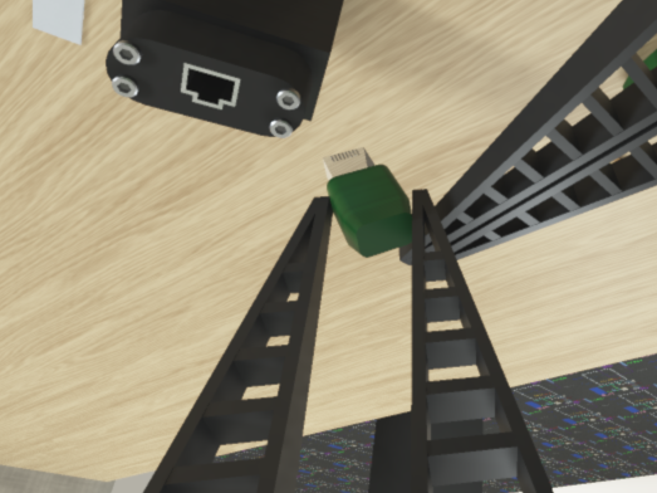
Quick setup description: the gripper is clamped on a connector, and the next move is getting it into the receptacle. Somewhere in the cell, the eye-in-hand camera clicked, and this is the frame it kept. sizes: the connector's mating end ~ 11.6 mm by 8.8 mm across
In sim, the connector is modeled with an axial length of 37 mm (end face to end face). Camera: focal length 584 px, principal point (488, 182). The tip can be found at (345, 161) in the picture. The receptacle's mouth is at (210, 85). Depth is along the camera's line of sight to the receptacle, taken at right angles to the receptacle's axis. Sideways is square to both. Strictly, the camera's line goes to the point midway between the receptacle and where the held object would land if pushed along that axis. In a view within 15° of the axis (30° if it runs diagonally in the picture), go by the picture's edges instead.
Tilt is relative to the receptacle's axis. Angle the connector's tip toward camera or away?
toward
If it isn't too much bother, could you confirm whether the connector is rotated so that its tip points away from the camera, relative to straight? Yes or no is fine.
Yes
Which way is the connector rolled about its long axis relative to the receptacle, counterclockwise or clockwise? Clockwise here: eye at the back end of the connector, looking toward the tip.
Counterclockwise
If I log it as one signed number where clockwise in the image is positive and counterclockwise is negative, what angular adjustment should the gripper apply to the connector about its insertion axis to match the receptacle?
24°
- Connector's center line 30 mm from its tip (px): (377, 219)
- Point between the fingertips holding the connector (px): (372, 200)
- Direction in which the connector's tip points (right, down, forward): [-0.44, -0.49, 0.75]
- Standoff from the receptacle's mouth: 19 mm
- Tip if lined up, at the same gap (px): (191, 122)
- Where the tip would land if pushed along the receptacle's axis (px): (350, 124)
